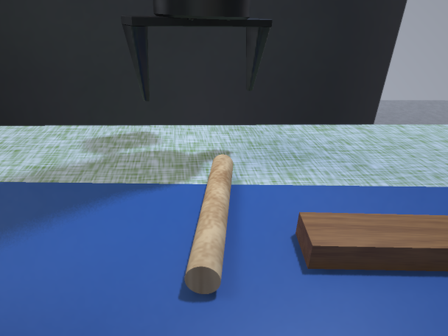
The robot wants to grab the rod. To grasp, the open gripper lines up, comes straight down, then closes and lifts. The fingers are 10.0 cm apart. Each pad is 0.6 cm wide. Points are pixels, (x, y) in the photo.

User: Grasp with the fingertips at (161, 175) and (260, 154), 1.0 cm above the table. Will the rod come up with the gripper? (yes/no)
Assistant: no
